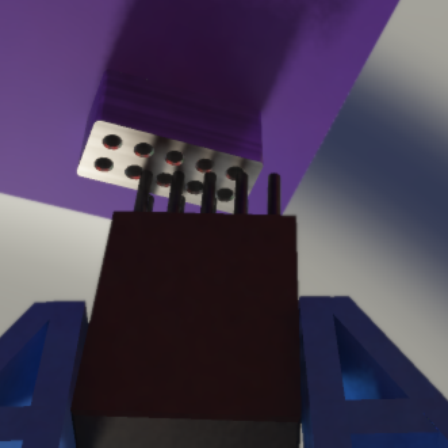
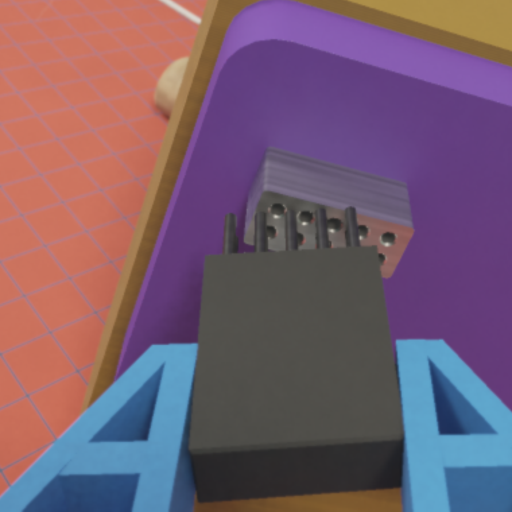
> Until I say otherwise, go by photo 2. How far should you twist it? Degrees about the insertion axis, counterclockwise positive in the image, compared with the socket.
-20.1
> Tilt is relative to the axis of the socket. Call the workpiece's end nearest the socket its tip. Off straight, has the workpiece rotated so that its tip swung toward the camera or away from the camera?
Toward the camera
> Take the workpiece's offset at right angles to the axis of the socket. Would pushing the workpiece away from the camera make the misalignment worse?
No
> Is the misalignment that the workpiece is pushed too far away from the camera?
No
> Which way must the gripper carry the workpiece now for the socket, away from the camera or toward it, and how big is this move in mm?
Away from the camera, 2.2 mm.
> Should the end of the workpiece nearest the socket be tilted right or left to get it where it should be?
right
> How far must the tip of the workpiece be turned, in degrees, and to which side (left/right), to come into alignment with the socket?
2.5 degrees, right
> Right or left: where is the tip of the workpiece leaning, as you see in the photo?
left
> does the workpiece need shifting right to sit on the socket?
yes
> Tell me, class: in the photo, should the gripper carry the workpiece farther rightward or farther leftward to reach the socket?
It should carry it farther rightward.
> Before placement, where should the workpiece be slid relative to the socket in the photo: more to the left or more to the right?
It should be slid more to the right.
